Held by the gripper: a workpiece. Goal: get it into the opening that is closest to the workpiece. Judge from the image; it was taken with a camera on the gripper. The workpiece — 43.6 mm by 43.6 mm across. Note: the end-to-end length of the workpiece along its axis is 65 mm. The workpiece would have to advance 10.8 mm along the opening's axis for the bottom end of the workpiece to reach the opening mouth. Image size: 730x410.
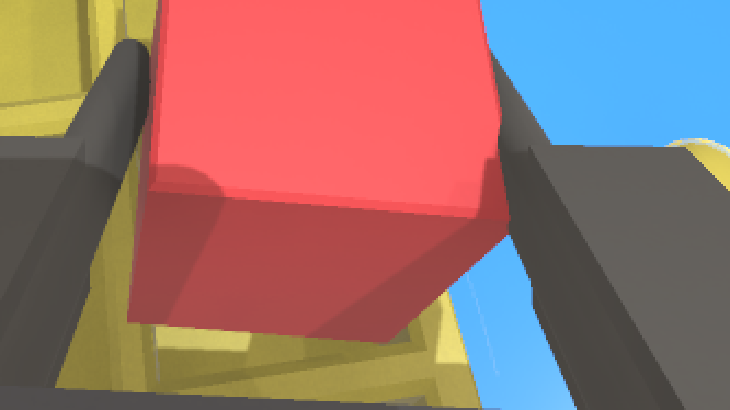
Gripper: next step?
Tilt the workpiece's upper end 5° left and 2° to the near side, pivoting on its lower end. Turn it 11° counterclockwise, as seen from its upper end. Shift the workpiece 1.7 mm right. Then push it straight in.
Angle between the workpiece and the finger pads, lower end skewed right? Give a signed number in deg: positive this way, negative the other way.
-11
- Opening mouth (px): (262, 220)
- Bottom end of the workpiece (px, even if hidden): (256, 197)
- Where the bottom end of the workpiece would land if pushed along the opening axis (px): (253, 215)
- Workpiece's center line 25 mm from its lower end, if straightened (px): (263, 148)
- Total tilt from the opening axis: 6°
